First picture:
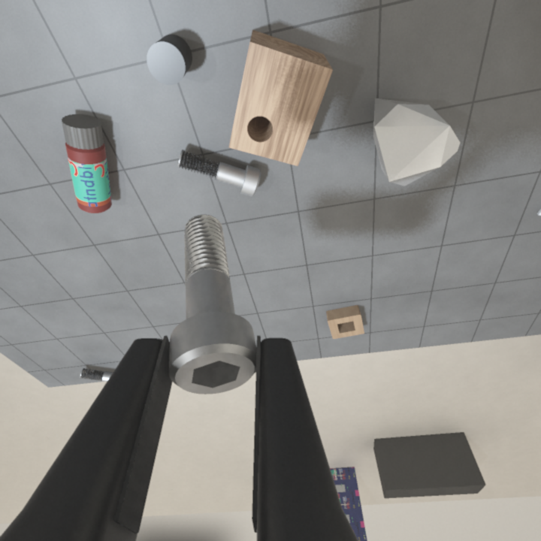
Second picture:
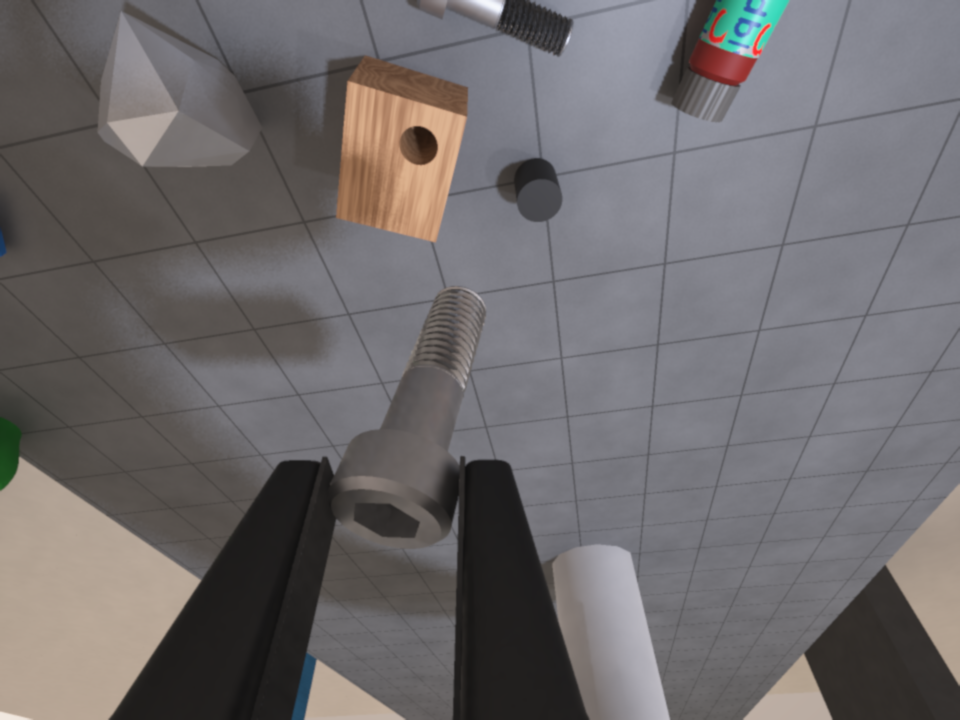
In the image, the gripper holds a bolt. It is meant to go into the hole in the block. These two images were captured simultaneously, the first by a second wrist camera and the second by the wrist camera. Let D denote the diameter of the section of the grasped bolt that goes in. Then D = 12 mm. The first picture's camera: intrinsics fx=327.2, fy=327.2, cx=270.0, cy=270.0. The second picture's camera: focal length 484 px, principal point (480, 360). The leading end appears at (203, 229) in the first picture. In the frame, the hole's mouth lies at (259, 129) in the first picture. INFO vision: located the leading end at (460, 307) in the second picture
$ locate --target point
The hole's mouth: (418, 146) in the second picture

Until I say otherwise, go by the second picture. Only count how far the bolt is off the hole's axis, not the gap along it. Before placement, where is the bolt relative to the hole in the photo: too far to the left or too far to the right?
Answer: It's too far to the right.
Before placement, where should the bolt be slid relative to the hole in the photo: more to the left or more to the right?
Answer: It should be slid more to the left.
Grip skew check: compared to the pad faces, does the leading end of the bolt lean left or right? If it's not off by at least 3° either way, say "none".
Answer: right
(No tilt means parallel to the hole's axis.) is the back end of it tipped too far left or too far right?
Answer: left
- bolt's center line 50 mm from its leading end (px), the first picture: (215, 371)
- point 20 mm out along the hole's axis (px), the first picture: (259, 145)
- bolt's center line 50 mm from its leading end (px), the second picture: (387, 515)
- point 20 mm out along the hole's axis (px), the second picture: (413, 169)
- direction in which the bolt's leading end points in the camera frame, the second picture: [0.18, -0.68, 0.71]
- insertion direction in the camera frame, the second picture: [-0.01, -0.69, 0.72]
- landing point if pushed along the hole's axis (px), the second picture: (466, 151)
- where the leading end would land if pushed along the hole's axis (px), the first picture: (227, 126)
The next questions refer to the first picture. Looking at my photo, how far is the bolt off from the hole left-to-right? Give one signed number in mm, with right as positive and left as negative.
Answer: -16 mm
